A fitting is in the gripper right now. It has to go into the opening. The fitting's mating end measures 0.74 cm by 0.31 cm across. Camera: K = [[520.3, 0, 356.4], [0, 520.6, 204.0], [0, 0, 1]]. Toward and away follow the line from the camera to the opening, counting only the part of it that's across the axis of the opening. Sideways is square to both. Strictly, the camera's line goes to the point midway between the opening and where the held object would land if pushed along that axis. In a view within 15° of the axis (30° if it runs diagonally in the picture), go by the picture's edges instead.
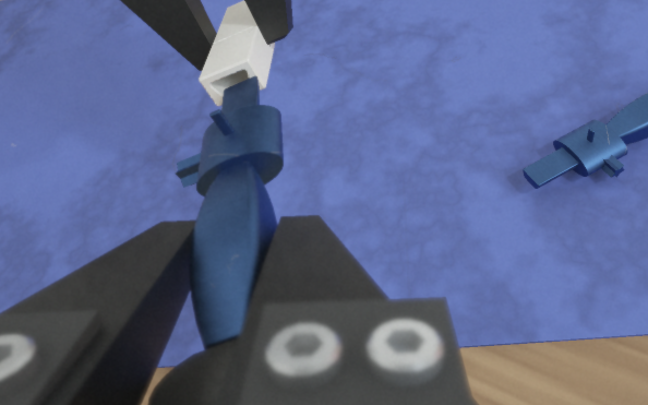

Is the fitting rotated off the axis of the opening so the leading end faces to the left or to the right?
Left
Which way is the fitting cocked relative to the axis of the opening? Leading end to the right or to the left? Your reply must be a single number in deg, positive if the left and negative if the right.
6
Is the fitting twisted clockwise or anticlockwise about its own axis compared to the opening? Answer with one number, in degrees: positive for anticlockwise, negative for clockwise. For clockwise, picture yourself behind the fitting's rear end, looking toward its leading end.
-1
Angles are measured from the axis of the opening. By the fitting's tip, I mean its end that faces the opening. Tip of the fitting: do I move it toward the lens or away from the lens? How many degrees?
Toward the lens, 3°
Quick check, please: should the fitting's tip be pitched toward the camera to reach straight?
Yes
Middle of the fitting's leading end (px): (243, 88)
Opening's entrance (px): (232, 84)
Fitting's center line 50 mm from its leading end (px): (234, 295)
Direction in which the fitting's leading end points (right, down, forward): [-0.13, -0.68, 0.72]
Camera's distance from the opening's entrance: 10.7 cm
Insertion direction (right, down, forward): [-0.02, -0.69, 0.73]
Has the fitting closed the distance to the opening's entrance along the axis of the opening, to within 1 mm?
Yes
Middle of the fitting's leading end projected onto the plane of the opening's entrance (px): (244, 86)
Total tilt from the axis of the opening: 7°
